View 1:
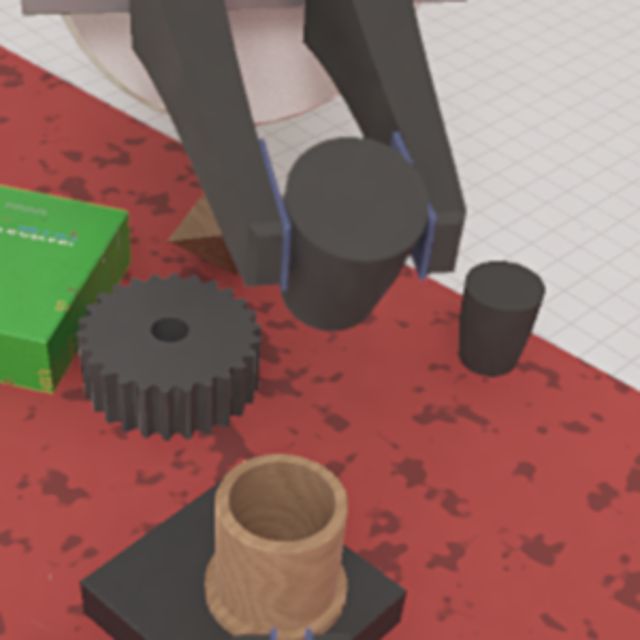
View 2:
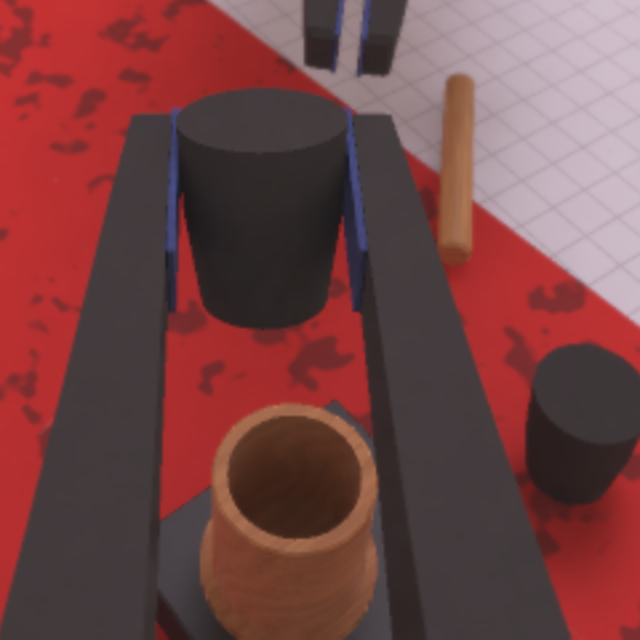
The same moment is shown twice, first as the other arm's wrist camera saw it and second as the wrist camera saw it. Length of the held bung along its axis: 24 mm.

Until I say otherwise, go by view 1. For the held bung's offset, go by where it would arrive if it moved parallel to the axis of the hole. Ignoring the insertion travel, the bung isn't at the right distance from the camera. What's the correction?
Bring it closer to the camera.
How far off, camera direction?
4.6 mm too far from the camera.
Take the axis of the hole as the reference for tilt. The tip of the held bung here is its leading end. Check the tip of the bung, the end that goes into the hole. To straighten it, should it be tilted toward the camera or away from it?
Toward the camera
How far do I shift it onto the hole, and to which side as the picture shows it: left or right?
4.8 mm to the left
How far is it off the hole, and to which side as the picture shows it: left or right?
4.8 mm to the right
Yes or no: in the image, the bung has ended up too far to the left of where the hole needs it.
No
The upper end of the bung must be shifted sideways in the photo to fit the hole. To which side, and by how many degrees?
Left, 6°
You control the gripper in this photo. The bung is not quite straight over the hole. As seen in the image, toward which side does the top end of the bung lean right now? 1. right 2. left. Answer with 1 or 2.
1
